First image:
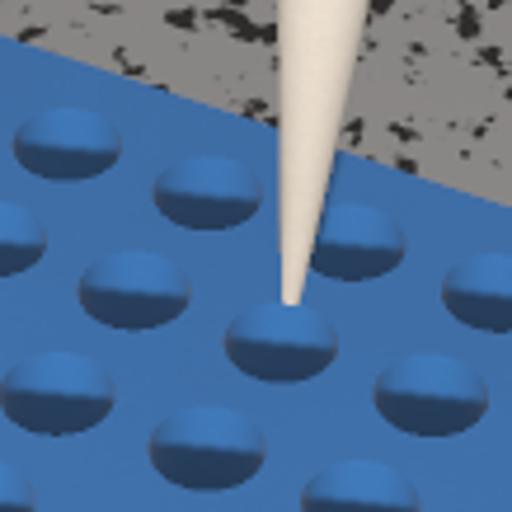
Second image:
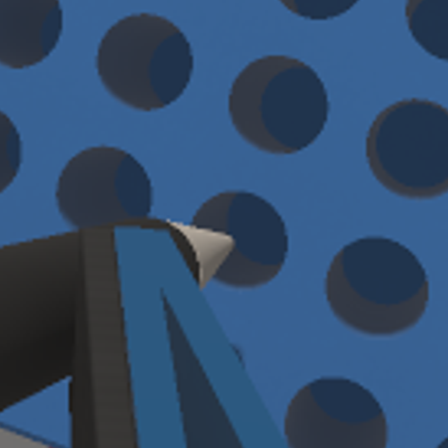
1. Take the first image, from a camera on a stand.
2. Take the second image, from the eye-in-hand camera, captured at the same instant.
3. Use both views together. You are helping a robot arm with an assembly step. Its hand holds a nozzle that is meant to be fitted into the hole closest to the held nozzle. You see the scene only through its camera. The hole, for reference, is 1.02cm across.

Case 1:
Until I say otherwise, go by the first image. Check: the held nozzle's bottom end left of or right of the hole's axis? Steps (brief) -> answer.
Tip at [290, 298], hole at [281, 342]
Gap along the axis ≈ 5.6 mm
Pushed straight in, it lands at [289, 343]
Its miss has a component of 8.1 px right
Scale that way ≈ 11.28 px/mm
Offset = 8.1 / 11.28 = 0.7 mm
So: Right
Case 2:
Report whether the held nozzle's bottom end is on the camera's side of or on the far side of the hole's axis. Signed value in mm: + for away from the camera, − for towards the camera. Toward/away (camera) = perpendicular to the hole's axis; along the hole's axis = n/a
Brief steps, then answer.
Tip at [290, 298], hole at [281, 342]
Gap along the axis ≈ 5.6 mm
Pushed straight in, it lands at [289, 343]
Its miss has a component of 1.0 px towards the camera
Scale that way ≈ 7.9 px/mm
Offset = 1.0 / 7.9 = 0.1 mm
So: -0.1
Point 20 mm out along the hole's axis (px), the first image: [286, 175]
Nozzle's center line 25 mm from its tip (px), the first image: [314, 85]
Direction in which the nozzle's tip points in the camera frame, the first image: [-0.12, 0.72, 0.68]
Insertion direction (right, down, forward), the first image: [-0.06, 0.73, 0.68]
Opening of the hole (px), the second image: [237, 241]
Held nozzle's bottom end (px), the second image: [225, 243]
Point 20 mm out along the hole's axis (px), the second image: [217, 253]
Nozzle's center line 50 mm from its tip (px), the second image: [125, 279]
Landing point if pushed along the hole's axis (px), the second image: [230, 240]
